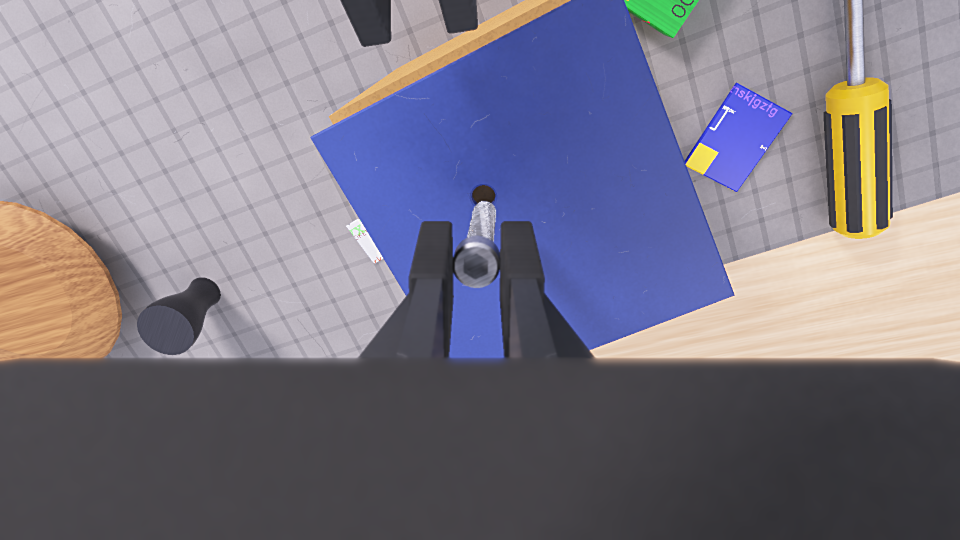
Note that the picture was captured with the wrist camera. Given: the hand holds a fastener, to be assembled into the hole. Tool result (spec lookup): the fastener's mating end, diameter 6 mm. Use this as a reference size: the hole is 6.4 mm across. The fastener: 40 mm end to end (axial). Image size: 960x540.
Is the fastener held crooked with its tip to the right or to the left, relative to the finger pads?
right

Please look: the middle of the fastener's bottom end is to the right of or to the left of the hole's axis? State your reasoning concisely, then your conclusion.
Tip at (484, 212), hole at (483, 197)
Gap along the axis ≈ 8.4 mm
Pushed straight in, it lands at (486, 201)
Its miss has a component of 3.2 px to the right
Scale that way ≈ 3.77 px/mm
Offset = 3.2 / 3.77 = 0.8 mm
Answer: right

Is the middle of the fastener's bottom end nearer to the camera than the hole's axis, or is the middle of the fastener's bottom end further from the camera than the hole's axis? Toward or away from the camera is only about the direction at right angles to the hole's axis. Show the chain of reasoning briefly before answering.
Tip at (484, 212), hole at (483, 197)
Gap along the axis ≈ 8.4 mm
Pushed straight in, it lands at (486, 201)
Its miss has a component of 3.8 px further from the camera
Scale that way ≈ 3.59 px/mm
Offset = 3.8 / 3.59 = 1.1 mm
Answer: further

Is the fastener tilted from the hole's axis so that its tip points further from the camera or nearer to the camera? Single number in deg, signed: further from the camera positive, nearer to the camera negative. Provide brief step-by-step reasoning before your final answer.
Tip at (484, 212)
30 mm back along its center line: (478, 249)
If it were straight, that would be at (478, 260)
The difference has a component of 10.9 px nearer to the camera
At about 4.4 px/mm, that's 10.9 / 4.4 = 2.5 mm
Its back end leans asin(2.5 / 30) = 5° that way, so its tip points further from the camera
Answer: 5

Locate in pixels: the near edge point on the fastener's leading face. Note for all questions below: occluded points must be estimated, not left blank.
(486, 201)

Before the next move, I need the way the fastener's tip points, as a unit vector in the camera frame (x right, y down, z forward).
[0.05, -0.33, 0.94]

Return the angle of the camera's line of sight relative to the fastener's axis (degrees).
15°

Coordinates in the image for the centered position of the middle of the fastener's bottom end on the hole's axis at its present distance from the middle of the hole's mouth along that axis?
(481, 207)
